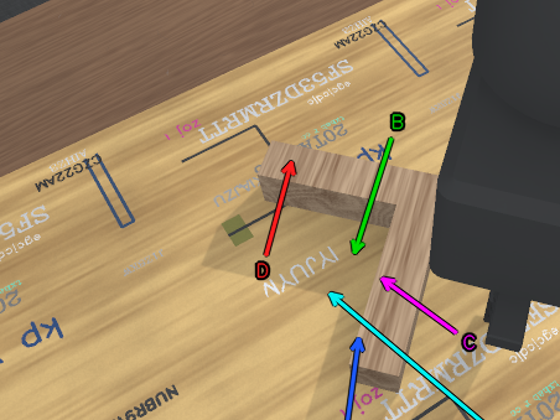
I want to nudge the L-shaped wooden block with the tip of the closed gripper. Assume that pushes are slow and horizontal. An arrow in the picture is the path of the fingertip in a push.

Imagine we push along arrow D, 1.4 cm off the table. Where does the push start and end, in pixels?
From (266, 254) to (291, 162)

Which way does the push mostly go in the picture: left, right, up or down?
up

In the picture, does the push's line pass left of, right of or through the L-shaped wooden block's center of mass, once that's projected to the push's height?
Left of it

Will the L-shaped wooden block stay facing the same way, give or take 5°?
No.
